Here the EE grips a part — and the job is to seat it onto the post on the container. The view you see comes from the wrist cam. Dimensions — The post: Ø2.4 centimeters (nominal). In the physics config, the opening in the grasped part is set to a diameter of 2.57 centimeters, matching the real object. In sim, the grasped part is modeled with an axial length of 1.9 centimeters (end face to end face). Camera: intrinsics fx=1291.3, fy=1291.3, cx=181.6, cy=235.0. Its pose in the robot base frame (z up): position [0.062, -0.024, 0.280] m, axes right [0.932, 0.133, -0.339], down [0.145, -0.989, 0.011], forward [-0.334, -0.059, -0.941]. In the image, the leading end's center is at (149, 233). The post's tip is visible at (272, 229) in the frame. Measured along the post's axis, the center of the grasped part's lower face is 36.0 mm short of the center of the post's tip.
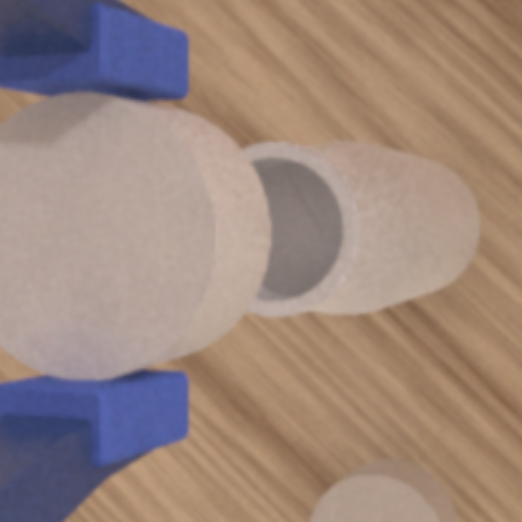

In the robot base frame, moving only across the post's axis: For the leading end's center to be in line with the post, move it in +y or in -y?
+y
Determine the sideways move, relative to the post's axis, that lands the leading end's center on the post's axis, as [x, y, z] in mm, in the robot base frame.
[4.0, 0.8, 0.0]
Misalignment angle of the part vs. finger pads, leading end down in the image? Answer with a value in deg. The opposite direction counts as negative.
-1
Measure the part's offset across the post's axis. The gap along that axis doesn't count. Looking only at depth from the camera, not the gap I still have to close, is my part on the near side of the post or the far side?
It's on the far side.
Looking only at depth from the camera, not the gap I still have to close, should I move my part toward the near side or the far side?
Toward the near side.
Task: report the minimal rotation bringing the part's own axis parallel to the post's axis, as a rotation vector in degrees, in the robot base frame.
[-1, 1, 0]
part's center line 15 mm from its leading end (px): (94, 236)
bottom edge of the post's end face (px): (274, 313)
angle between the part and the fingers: 5°
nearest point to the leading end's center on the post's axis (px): (183, 231)
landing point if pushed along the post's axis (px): (244, 230)
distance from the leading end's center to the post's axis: 4.1 mm
